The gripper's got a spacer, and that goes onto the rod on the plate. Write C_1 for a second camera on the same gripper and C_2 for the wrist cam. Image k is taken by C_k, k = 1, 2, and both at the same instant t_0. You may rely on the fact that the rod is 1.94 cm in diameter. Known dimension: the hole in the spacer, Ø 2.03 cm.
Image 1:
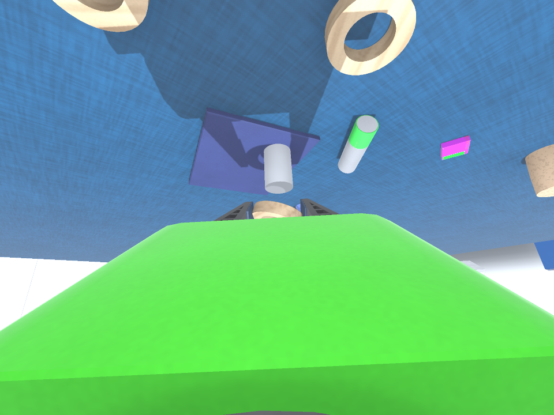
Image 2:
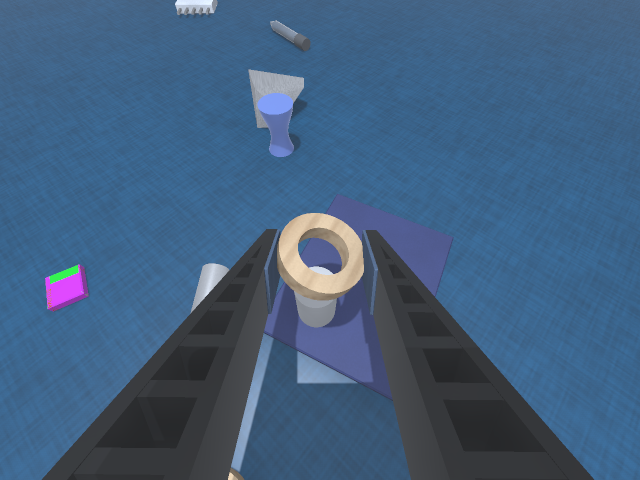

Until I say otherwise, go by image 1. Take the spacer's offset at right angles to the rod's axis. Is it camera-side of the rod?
No.
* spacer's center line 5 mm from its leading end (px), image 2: [321, 253]
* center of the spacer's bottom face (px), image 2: [318, 259]
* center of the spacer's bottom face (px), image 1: [278, 211]
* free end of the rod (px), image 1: [279, 187]
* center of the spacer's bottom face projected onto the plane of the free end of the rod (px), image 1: [277, 191]
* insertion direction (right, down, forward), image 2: [0.00, 0.53, 0.85]
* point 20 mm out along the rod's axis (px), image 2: [315, 265]
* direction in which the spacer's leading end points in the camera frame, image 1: [0.25, -0.91, 0.33]
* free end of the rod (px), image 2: [315, 286]
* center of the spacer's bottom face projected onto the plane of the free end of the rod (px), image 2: [318, 275]
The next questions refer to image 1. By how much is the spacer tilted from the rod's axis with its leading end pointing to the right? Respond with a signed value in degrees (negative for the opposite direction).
17
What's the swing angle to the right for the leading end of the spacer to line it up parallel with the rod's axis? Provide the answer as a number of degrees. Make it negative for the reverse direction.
-17
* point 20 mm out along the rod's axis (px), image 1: [280, 215]
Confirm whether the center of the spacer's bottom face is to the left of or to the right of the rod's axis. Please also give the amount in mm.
left, 0.9 mm
